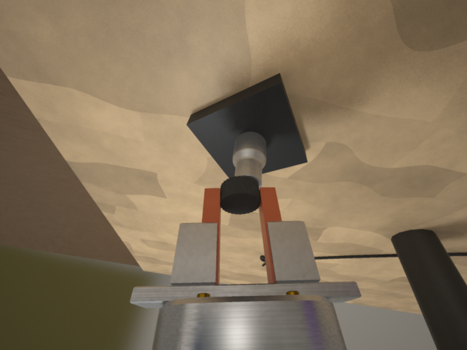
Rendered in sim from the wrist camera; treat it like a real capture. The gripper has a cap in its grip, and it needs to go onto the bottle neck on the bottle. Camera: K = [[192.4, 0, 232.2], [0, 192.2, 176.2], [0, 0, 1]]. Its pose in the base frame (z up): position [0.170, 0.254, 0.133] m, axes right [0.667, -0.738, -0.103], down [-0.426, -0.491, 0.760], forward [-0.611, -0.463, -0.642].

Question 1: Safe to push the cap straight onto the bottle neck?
Not yet. Swing the cap's tail end 7° left, pivoting on its leading end. Move the cap 5.1 mm right and 3.8 mm away from the camera. Then guide it straight on.
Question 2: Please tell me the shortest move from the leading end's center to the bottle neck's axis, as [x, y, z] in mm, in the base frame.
[0.6, -6.3, 0.0]
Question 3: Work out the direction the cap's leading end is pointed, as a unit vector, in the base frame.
[-0.08, 0.10, -0.99]
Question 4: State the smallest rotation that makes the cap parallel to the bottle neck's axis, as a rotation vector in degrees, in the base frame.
[-6, -4, 0]
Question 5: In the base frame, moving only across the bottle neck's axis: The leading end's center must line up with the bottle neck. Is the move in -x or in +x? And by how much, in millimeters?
+x, 0.6 mm
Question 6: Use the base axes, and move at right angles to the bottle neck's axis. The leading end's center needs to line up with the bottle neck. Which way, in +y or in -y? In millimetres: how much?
-y, 6.3 mm
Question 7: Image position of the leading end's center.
(239, 187)
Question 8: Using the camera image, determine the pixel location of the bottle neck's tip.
(247, 184)
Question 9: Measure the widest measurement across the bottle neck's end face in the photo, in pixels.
28 px
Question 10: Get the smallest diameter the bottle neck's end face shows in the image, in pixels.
17 px
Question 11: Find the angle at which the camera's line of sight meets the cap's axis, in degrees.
54°
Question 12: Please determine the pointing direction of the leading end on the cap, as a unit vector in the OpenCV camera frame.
[-0.02, -0.77, 0.64]
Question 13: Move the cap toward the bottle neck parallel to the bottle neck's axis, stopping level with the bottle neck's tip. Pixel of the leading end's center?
(240, 180)
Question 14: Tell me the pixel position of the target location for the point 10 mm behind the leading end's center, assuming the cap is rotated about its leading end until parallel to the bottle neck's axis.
(238, 200)
